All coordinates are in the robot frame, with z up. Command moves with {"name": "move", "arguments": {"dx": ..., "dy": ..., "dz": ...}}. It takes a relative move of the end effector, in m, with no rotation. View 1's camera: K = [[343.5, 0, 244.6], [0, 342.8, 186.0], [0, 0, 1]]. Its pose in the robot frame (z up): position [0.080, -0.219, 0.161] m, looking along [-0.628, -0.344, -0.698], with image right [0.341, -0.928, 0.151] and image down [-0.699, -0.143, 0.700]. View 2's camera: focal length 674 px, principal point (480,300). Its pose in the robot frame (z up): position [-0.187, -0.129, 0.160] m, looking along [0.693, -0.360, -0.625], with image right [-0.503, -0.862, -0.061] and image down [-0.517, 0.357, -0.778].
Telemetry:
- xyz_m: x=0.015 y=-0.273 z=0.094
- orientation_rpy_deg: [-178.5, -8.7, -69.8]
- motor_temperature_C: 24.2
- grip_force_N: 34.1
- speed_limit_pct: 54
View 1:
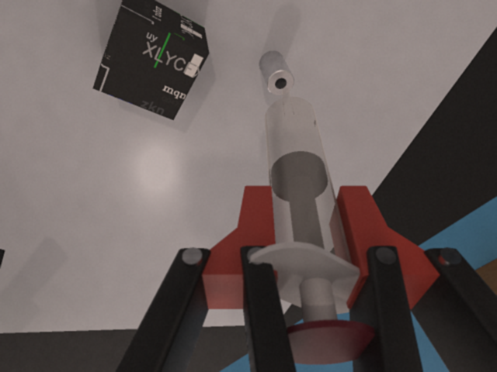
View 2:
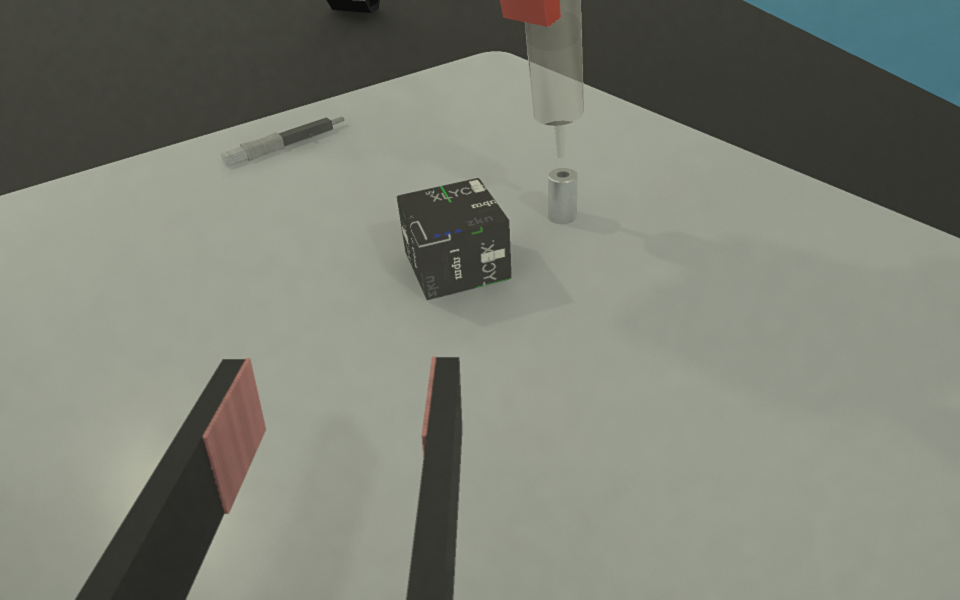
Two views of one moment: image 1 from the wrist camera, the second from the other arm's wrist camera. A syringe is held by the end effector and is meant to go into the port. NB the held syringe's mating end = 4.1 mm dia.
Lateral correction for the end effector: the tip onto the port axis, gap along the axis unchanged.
{"name": "move", "arguments": {"dx": -0.001, "dy": 0.000, "dz": 0.000}}

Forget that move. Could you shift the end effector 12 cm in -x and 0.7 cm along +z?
{"name": "move", "arguments": {"dx": -0.120, "dy": 0.000, "dz": 0.007}}
